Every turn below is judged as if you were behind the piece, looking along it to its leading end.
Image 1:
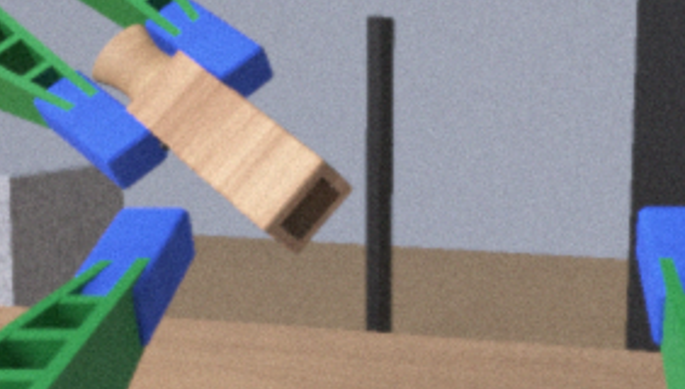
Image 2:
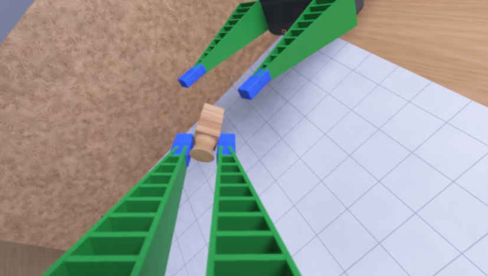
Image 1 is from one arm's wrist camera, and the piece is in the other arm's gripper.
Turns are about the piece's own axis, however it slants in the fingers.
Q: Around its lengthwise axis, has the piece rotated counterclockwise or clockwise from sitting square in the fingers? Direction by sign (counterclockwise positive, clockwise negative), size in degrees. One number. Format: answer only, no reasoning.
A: -17
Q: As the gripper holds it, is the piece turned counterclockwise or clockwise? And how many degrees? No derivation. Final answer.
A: clockwise, 17°
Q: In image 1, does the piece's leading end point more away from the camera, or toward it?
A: toward
